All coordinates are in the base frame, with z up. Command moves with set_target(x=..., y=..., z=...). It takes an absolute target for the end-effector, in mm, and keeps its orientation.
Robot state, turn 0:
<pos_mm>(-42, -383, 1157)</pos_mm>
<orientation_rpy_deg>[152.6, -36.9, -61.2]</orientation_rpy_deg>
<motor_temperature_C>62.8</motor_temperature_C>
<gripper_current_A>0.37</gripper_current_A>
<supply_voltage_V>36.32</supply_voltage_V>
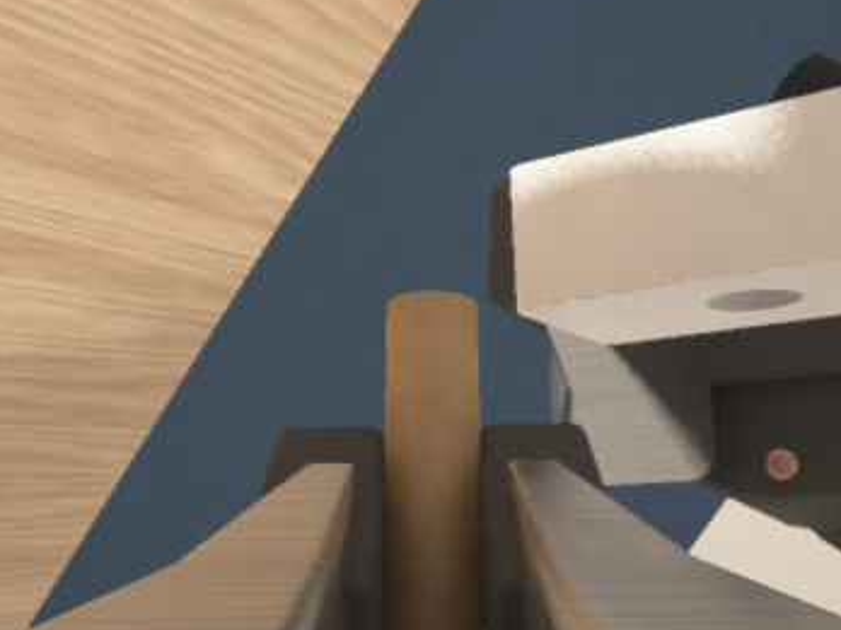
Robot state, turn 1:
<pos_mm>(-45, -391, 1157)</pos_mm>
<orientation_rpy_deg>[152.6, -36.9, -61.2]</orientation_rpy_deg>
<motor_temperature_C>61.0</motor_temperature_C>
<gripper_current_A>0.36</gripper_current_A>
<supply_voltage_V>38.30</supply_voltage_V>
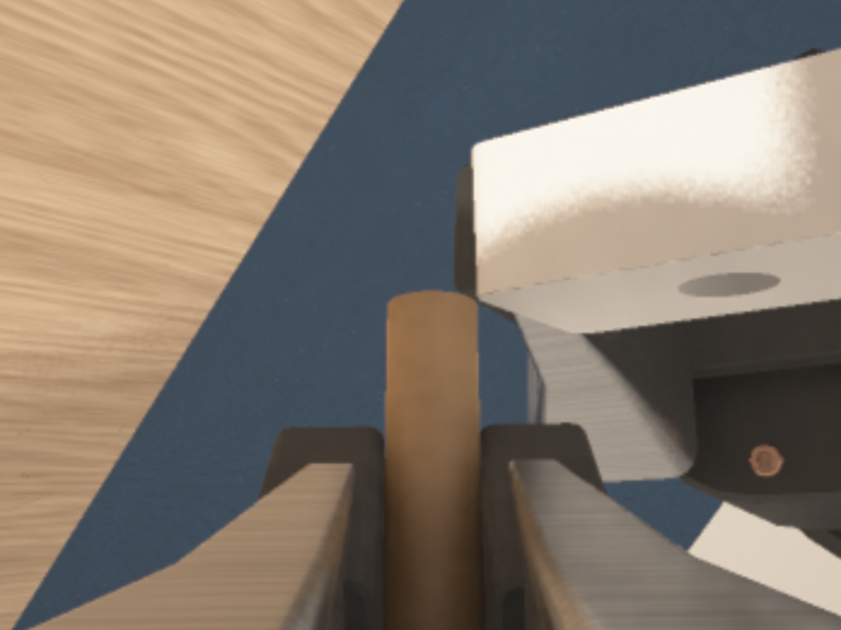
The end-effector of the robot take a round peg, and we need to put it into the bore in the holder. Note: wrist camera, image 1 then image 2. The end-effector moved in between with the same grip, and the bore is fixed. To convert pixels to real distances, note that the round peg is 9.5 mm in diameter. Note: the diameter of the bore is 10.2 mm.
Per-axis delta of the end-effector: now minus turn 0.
(-3, -8, 0)
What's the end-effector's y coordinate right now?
-391
